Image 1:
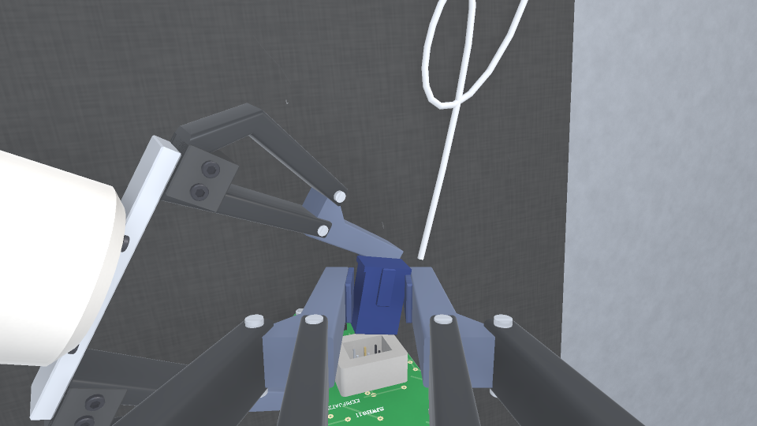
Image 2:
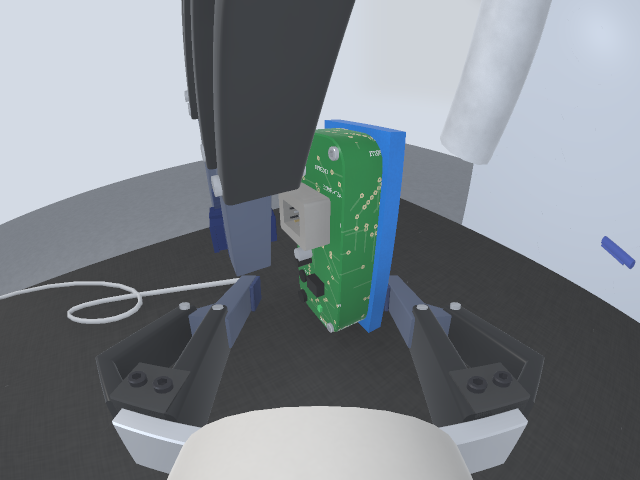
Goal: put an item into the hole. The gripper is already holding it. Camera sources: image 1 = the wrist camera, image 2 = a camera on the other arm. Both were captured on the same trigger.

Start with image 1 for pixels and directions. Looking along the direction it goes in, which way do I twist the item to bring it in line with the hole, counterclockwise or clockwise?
Twist it 4° counterclockwise.

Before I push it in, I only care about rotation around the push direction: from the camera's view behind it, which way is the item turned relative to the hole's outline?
Clockwise

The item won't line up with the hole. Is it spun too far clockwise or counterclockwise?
It's spun 4° too far clockwise.

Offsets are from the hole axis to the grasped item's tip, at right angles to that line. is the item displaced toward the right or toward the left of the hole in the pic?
toward the right

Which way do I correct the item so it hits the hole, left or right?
left

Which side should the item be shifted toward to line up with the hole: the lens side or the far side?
the lens side

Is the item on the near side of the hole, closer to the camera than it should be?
No

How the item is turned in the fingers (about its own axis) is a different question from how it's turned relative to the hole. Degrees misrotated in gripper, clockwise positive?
-16°

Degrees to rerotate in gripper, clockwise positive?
+16°

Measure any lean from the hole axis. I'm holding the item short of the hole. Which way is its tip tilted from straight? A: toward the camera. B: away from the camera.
A

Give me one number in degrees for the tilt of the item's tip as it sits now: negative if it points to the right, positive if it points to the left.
+10°

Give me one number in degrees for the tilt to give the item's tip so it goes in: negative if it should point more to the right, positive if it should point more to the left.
-10°

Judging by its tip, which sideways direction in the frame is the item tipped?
Left
